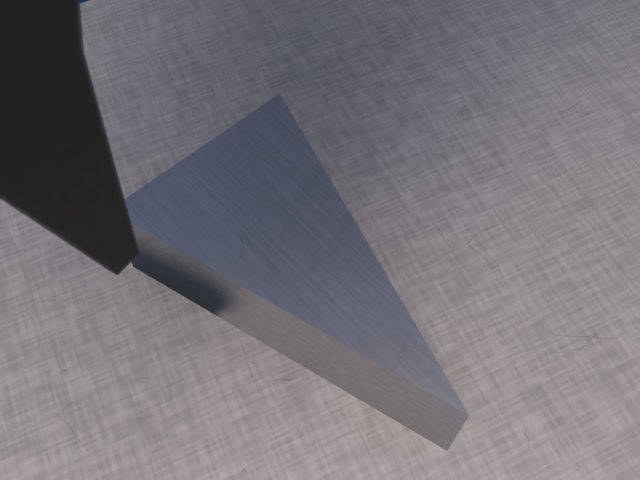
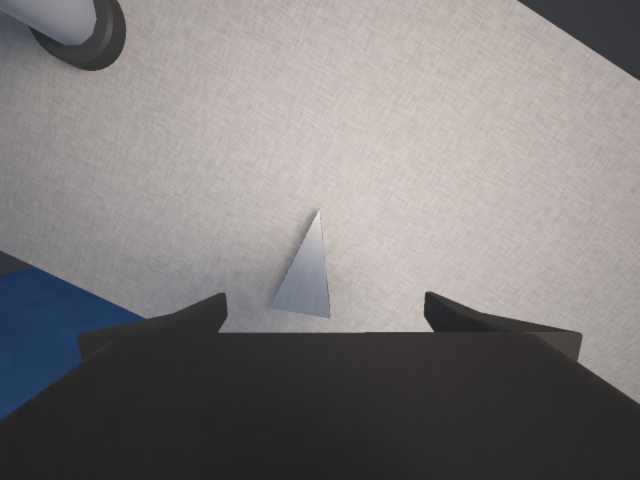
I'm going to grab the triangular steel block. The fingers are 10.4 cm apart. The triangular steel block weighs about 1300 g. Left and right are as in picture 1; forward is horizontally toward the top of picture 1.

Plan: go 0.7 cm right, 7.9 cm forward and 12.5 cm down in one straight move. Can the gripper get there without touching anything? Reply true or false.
true
